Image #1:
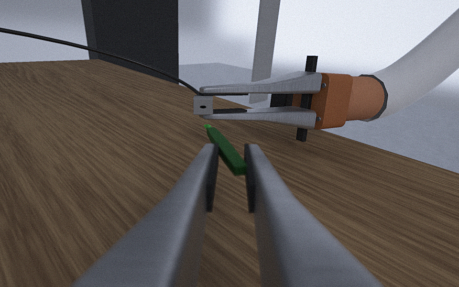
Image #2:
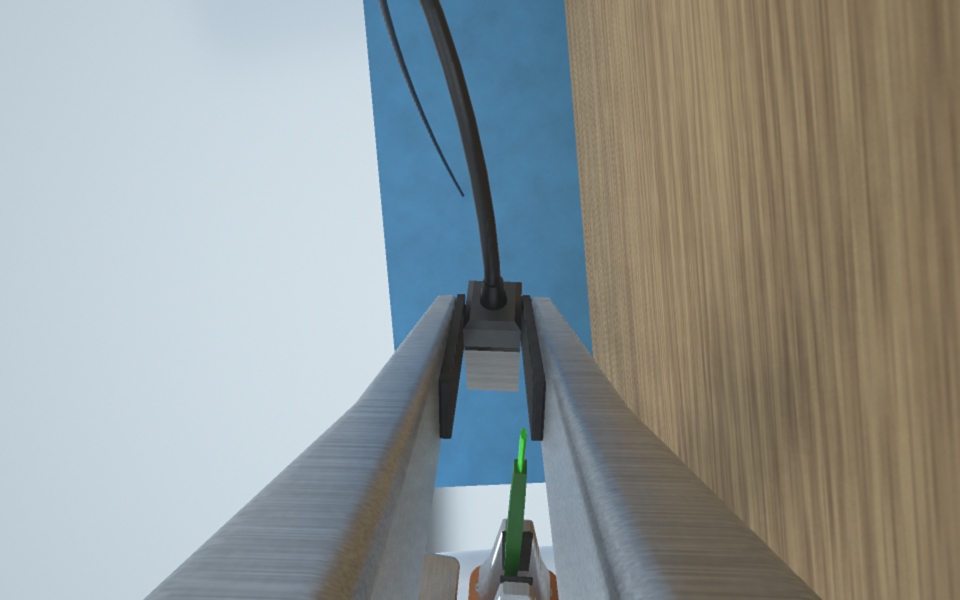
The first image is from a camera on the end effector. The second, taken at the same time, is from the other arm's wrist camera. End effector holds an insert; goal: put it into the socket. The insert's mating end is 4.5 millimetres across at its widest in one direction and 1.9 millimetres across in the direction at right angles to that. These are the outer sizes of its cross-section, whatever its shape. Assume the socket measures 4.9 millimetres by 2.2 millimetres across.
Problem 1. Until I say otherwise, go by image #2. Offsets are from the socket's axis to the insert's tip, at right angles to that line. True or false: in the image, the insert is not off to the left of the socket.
True

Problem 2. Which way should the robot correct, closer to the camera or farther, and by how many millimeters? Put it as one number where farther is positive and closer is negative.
+3.4 mm

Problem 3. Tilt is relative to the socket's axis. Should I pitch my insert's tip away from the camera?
No.

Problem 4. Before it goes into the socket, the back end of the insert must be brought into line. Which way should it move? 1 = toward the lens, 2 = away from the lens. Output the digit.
2

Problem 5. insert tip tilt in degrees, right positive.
1.9

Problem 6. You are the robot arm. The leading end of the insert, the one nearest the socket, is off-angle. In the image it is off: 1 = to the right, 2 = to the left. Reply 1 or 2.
1

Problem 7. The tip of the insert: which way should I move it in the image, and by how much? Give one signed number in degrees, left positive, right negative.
1.9°
